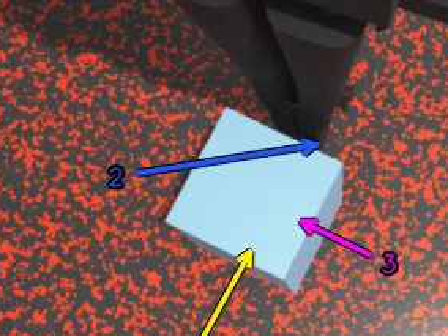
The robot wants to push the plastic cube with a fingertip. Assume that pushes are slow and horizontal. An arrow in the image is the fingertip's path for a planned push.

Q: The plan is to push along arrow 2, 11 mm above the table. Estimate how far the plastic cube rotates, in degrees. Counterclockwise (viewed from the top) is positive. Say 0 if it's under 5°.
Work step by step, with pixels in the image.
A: The push goes from [137, 173] to [316, 145].
In the image, it goes mostly right.
The center of mass is at [263, 209]. Projected to the push's height, it's at [267, 216].
The push's line passes above the center of mass.
Pushing right, above the center of mass, turns it clockwise.
Answer: -48
